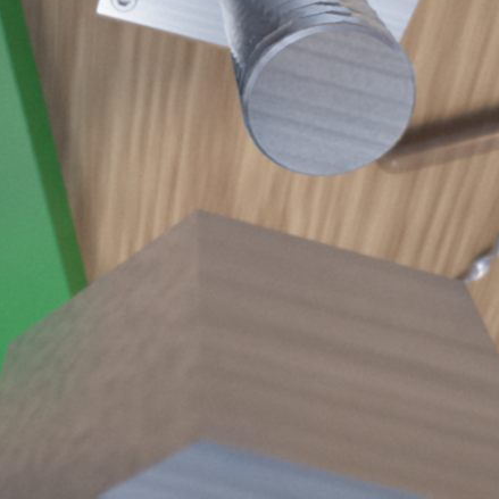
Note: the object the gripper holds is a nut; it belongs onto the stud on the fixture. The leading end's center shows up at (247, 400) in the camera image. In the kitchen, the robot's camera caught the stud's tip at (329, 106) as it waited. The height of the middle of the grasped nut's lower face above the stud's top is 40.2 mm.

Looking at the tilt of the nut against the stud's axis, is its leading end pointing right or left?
Right

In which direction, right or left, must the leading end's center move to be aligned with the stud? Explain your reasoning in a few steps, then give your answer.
Leading end at (247, 400), stud at (329, 106)
Gap along the axis ≈ 40.2 mm
Pushed straight on, it lands at (220, 166)
Its miss has a component of 120.8 px left
Scale that way ≈ 7.38 px/mm
Offset = 120.8 / 7.38 = 16.4 mm
=> Right

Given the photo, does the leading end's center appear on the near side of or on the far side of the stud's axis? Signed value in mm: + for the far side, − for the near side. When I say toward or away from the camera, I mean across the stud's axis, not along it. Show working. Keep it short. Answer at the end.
Leading end at (247, 400), stud at (329, 106)
Gap along the axis ≈ 40.2 mm
Pushed straight on, it lands at (220, 166)
Its miss has a component of 33.3 px to the far side
Scale that way ≈ 6.3 px/mm
Offset = 33.3 / 6.3 = 5.3 mm
=> +5.3
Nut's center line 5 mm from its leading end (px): (251, 449)
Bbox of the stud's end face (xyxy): [248, 30, 413, 174]
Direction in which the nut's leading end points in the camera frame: [0.07, -0.47, 0.88]
